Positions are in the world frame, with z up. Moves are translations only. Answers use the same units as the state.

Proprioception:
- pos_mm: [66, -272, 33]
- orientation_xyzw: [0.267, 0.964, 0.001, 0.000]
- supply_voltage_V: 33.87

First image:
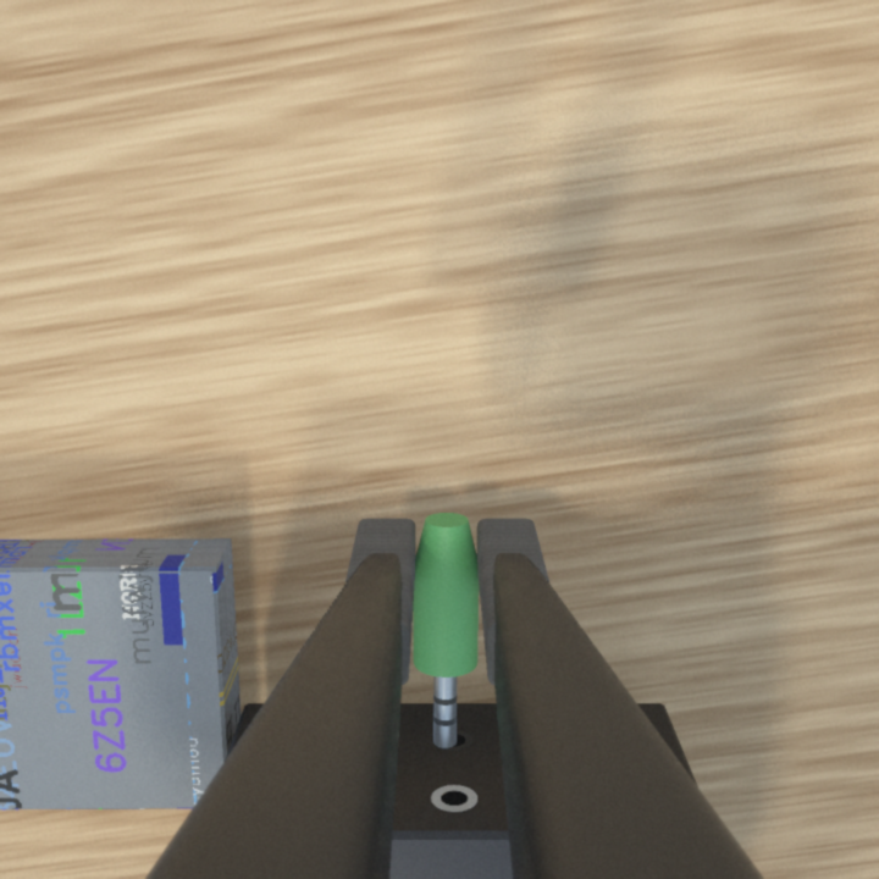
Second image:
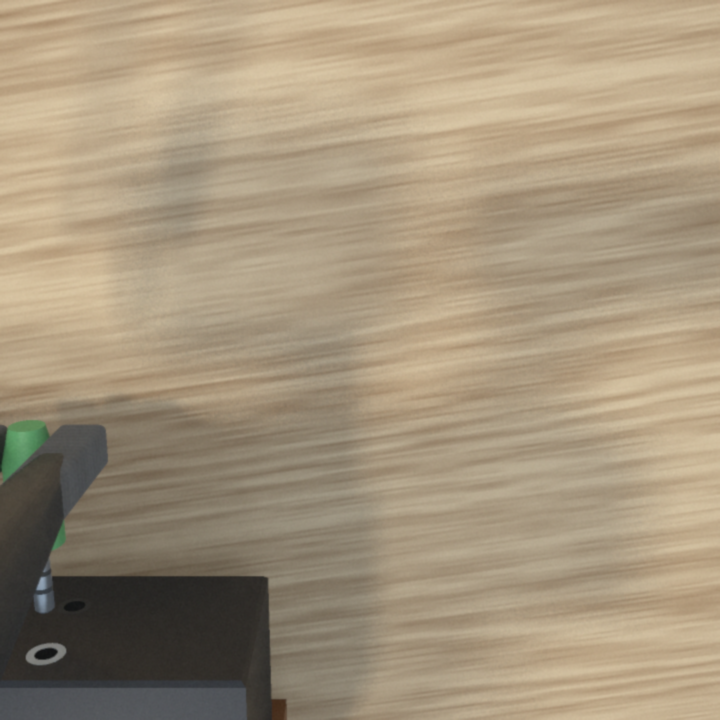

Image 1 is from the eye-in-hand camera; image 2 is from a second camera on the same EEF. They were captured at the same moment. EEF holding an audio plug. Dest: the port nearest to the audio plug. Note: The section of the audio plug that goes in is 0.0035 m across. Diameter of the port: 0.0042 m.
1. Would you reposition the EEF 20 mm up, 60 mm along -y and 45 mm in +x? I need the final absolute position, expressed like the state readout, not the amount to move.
[111, -332, 53]
